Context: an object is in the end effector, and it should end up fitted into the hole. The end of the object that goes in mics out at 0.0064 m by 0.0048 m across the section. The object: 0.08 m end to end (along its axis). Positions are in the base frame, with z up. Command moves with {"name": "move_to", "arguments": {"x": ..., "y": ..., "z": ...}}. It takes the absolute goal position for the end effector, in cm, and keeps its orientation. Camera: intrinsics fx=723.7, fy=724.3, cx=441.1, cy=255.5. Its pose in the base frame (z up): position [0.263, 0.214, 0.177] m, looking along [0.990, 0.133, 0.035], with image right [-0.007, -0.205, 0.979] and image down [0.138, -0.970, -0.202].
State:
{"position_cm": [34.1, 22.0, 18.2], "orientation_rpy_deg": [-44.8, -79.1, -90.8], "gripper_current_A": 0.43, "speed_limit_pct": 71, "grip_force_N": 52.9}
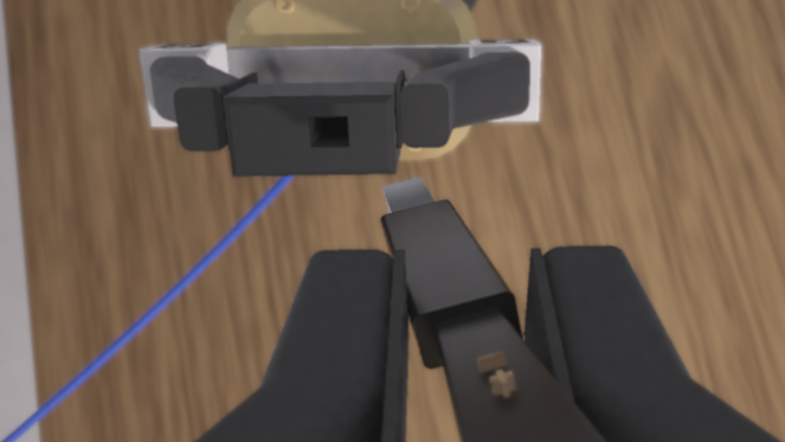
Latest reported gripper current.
0.43 A
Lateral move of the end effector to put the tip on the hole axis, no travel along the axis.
{"name": "move_to", "arguments": {"x": 33.8, "y": 22.9, "z": 16.9}}
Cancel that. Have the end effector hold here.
{"name": "move_to", "arguments": {"x": 34.1, "y": 22.0, "z": 18.2}}
